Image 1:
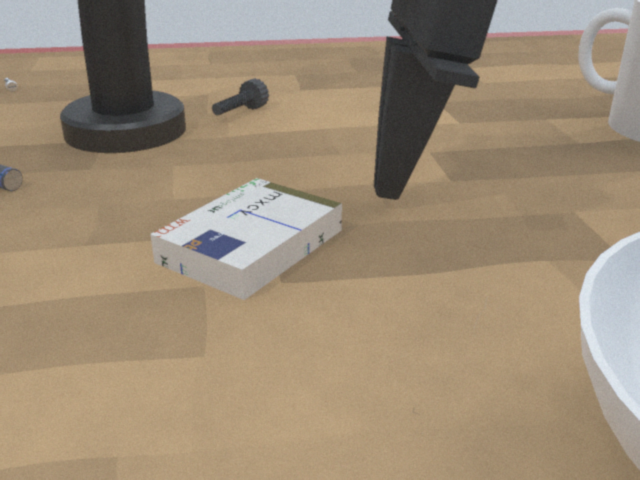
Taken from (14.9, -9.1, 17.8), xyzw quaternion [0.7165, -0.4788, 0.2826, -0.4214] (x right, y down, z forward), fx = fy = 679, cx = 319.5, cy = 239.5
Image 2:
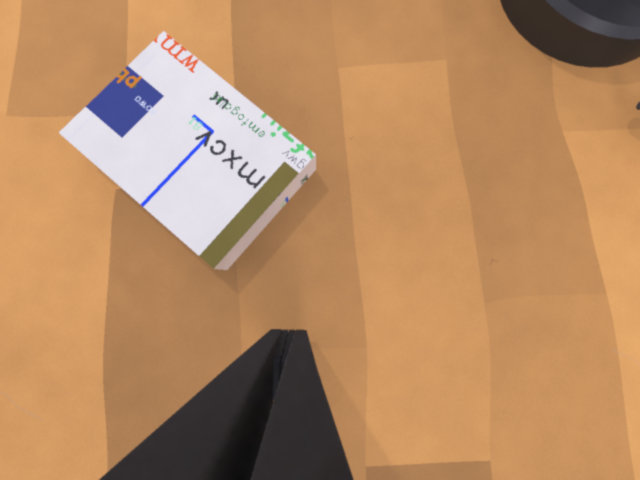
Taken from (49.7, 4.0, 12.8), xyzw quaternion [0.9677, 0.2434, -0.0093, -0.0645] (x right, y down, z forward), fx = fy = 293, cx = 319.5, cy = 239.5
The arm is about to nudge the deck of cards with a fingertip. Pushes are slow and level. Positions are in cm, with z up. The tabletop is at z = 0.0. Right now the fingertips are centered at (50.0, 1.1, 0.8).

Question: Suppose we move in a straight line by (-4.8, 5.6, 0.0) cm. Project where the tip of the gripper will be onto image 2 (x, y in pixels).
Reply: (254, 169)

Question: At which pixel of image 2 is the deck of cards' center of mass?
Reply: (195, 152)

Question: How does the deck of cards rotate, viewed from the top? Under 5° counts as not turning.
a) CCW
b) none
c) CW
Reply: a

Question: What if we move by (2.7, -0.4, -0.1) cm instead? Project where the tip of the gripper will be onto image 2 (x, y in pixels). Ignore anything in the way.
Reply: (345, 386)
